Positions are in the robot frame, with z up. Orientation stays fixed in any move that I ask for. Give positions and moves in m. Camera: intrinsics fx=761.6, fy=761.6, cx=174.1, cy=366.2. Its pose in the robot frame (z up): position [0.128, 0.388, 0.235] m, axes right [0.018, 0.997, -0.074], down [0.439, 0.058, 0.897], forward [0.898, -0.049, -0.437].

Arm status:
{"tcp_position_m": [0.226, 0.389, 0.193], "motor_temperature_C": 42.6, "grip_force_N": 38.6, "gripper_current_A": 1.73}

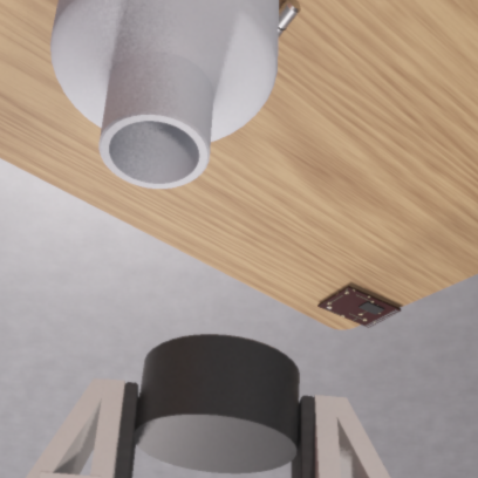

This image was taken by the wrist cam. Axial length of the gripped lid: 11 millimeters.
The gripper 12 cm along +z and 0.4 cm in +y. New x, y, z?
[0.226, 0.393, 0.313]
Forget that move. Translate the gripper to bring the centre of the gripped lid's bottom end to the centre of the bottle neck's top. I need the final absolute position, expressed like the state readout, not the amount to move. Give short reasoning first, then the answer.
Now at [0.226, 0.389, 0.193]
Move by [-0.008, -0.012, -0.031]
x: 0.226 - 0.008 = 0.218
y: 0.389 - 0.012 = 0.377
z: 0.193 - 0.031 = 0.162
Final answer: [0.218, 0.377, 0.162]
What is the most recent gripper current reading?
1.73 A
